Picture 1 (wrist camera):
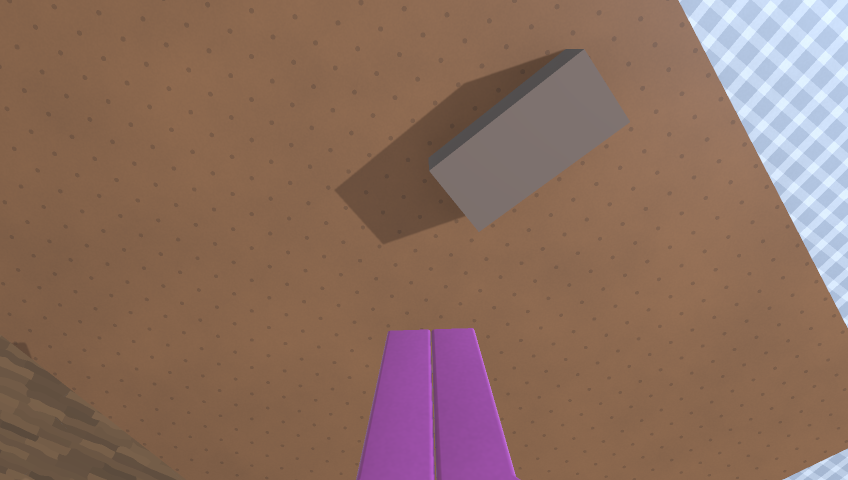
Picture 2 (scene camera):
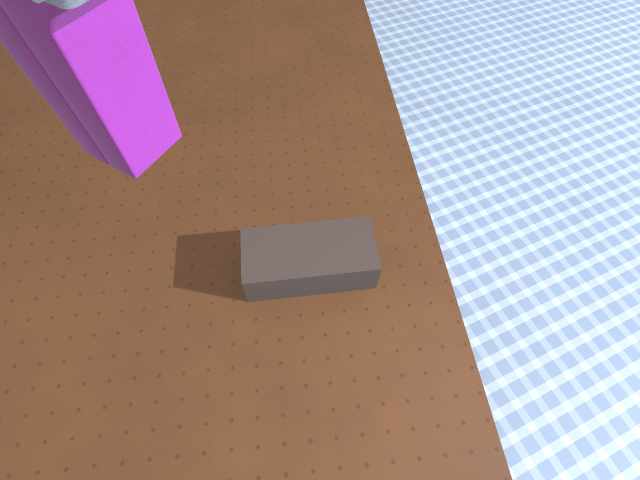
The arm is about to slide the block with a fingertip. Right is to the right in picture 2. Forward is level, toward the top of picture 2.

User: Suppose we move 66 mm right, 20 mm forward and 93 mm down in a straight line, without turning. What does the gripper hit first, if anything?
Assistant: The block
